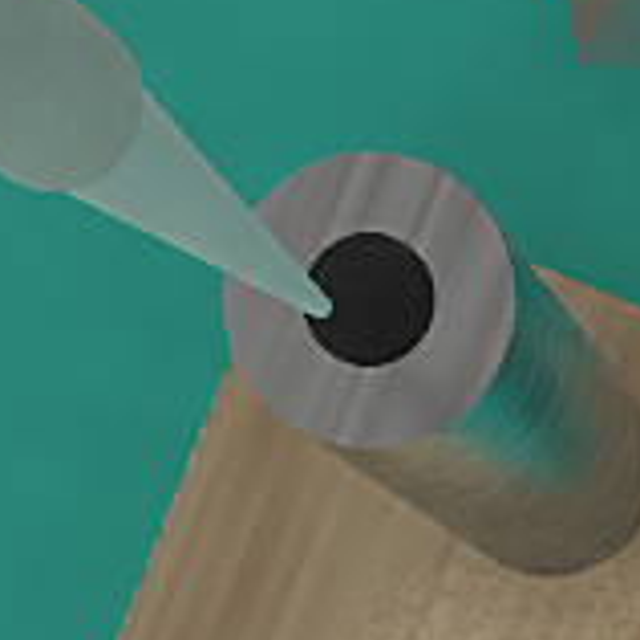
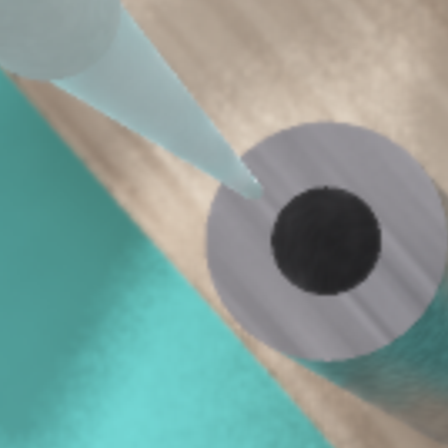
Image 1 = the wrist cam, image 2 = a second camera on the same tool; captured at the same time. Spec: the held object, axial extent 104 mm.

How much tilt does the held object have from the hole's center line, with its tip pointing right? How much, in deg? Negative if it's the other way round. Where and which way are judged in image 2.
-1
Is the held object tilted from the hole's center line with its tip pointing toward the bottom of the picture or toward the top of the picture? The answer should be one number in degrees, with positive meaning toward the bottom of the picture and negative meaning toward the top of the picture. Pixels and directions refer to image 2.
+1
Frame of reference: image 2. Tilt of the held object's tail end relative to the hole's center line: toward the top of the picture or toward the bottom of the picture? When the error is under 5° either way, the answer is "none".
none
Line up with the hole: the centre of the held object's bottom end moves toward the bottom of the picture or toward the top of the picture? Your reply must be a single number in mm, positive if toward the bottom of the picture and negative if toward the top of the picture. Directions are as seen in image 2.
+2
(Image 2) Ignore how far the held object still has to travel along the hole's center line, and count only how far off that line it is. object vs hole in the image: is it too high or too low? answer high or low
high
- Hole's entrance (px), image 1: [369, 299]
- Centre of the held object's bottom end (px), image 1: [320, 307]
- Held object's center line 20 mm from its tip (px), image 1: [199, 213]
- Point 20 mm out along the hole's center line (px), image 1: [270, 209]
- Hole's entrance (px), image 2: [326, 241]
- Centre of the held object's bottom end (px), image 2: [253, 191]
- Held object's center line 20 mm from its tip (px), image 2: [158, 107]
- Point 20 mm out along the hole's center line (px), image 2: [245, 176]
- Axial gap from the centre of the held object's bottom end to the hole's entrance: 10 mm
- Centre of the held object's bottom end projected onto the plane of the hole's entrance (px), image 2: [293, 222]
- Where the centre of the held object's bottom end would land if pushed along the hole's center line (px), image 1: [366, 346]
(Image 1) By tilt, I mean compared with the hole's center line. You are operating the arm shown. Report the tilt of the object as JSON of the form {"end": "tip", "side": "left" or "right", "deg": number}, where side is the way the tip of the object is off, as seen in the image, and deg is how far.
{"end": "tip", "side": "right", "deg": 2}
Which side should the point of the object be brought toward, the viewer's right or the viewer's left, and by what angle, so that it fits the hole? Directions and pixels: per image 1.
The viewer's left, 2°
